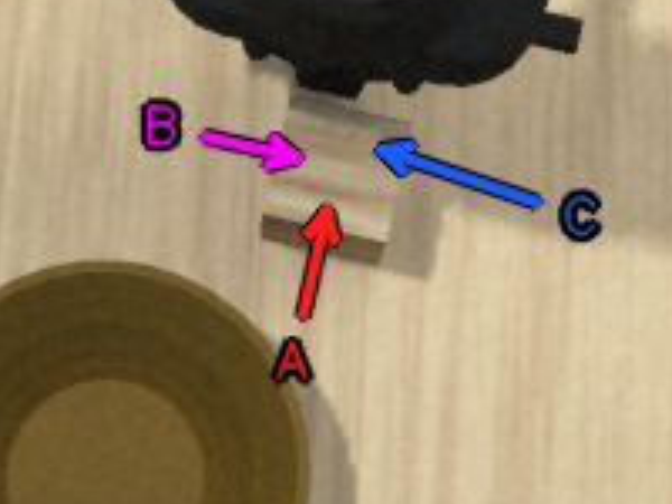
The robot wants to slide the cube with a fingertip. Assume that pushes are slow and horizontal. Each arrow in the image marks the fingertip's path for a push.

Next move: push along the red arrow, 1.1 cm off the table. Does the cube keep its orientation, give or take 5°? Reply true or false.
true
